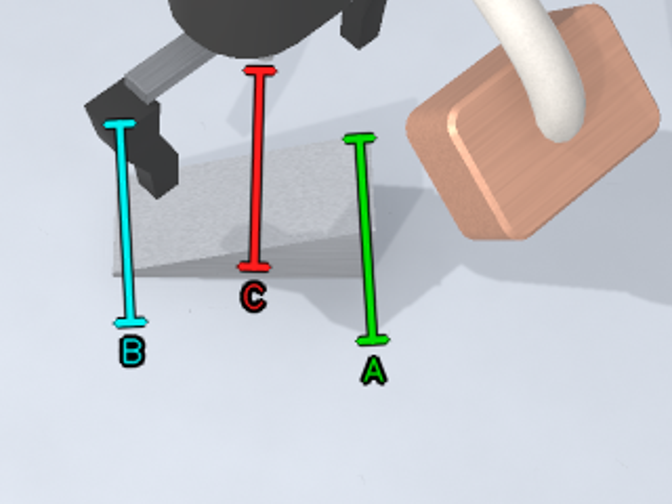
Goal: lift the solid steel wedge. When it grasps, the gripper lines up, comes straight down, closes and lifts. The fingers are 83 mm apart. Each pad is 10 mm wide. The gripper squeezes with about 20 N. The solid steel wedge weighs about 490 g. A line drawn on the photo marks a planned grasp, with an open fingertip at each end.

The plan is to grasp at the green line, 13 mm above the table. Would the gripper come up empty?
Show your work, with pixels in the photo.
Open fingertips: [372, 340] and [359, 138]
Way in: clear.
The fingers overlap it by 19 mm from their tips.
Width at the pads: 40 mm
Once gripped, the pads press on it head-on.
Weight: about 490 g
Center of mass: [275, 213], 31 mm horizontally from the middle of where it's gripped
The pads can hold that.
Answer: No
